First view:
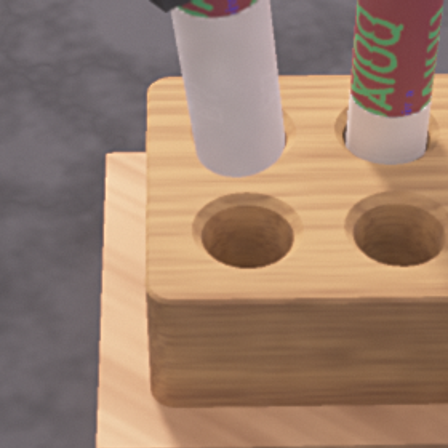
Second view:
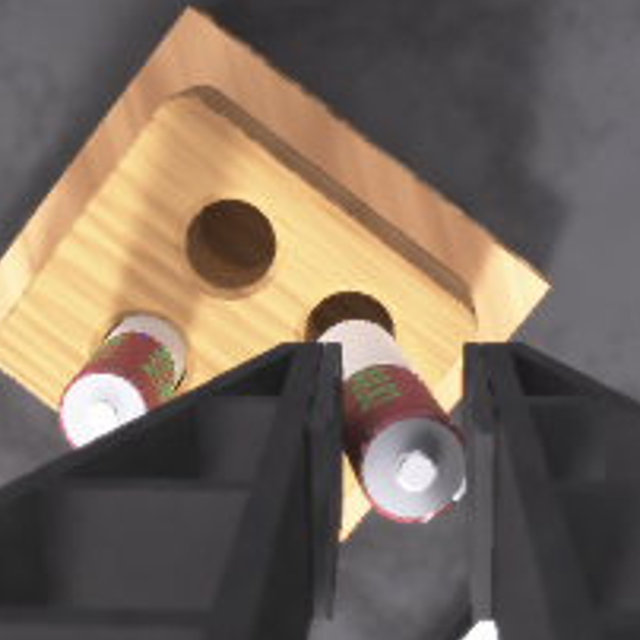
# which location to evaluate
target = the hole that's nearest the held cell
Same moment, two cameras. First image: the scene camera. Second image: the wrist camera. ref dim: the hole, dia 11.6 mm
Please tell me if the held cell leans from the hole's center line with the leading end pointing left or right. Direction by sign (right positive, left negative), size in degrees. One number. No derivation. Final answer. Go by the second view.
-9
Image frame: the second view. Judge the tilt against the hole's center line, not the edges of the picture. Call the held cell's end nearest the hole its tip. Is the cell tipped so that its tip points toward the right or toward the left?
Its tip points toward the left.
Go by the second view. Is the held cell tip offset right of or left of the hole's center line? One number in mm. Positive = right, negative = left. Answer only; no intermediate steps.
+1.1
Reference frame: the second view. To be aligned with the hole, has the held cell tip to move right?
No
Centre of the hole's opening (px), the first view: (247, 229)
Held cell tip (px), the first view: (240, 146)
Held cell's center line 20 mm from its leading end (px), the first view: (221, 12)
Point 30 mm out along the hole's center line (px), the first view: (251, 23)
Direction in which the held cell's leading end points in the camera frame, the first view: [0.10, 0.54, 0.83]
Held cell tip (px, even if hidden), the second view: (355, 363)
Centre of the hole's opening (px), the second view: (349, 337)
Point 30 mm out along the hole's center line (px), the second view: (340, 395)
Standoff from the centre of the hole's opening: 13.4 mm
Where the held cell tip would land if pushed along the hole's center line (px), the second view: (358, 339)
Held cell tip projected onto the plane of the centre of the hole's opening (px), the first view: (239, 232)
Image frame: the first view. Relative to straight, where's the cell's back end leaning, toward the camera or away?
It's leaning toward the camera.
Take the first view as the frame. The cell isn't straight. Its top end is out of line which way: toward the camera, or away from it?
toward
